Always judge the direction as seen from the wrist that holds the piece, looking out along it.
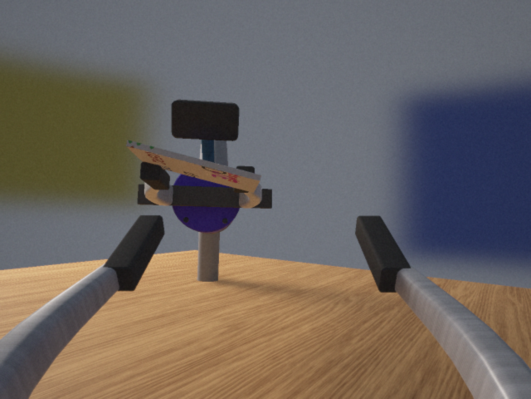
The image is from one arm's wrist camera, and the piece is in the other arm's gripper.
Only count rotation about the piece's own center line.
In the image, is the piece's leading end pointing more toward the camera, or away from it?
toward
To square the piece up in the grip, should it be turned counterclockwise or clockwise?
clockwise
